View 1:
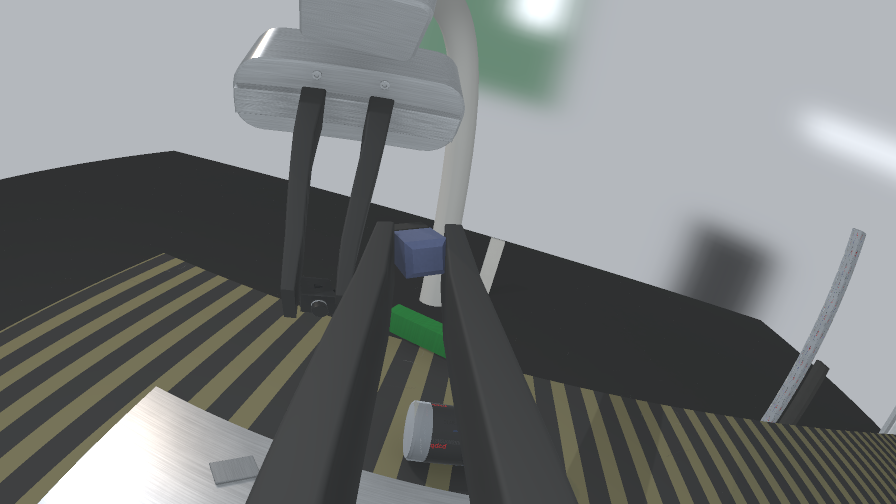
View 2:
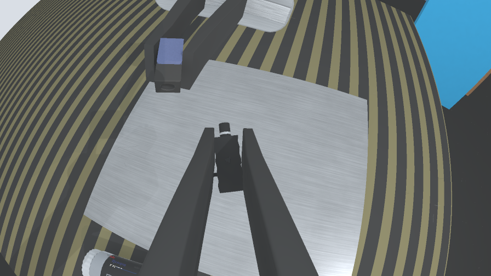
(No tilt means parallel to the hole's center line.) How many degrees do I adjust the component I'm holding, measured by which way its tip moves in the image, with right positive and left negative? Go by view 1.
-4°
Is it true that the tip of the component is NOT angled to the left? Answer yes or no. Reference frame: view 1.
yes
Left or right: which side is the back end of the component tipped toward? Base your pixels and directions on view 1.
Left
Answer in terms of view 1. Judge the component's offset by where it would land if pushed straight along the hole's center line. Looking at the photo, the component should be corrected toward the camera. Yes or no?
Yes
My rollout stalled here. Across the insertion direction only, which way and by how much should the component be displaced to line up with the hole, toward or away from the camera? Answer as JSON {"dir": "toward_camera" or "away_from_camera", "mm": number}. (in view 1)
{"dir": "toward_camera", "mm": 13}
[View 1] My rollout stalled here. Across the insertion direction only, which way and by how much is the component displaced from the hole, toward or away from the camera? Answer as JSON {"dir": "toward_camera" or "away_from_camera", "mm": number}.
{"dir": "away_from_camera", "mm": 13}
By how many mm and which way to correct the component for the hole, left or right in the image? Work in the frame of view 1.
31 mm right
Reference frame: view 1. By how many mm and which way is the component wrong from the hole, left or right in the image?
31 mm left
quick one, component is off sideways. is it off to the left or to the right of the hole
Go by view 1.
to the left
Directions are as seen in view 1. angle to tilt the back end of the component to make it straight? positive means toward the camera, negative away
+2°
